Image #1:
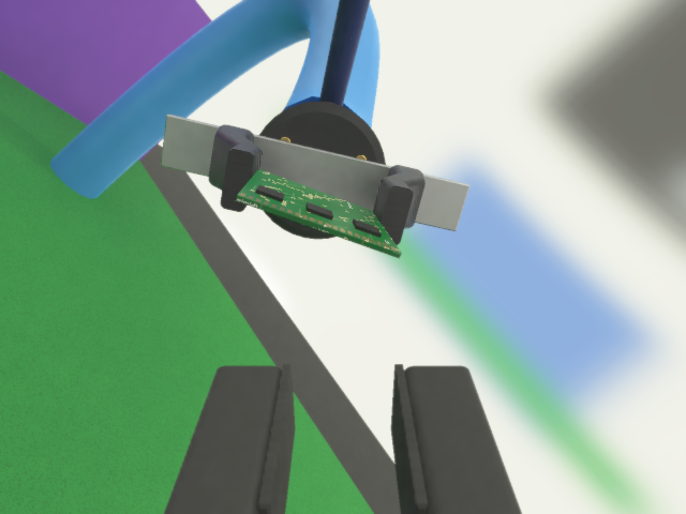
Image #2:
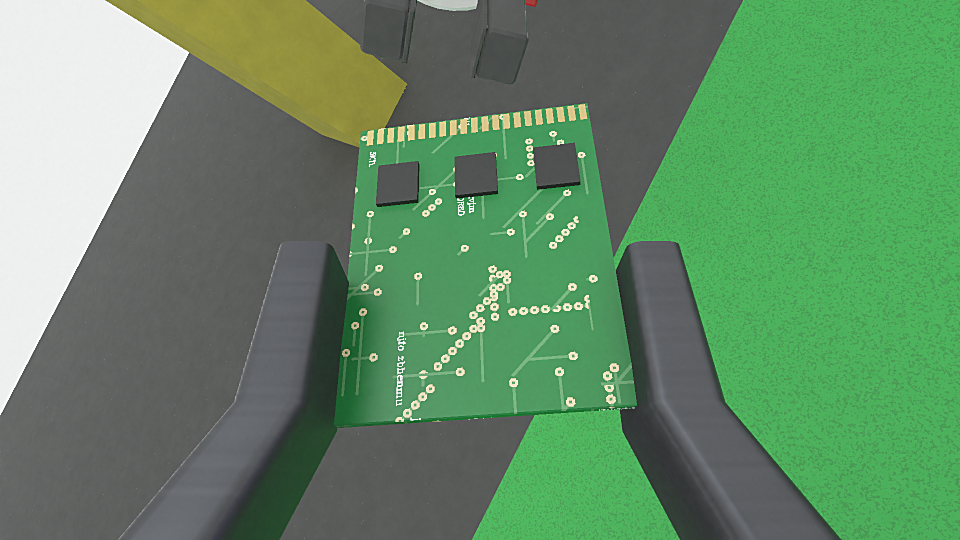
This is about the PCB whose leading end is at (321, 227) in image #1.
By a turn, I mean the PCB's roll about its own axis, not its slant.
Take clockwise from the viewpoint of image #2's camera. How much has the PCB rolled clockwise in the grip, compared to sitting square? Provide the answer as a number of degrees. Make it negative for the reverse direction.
-8
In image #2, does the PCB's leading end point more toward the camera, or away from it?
Away
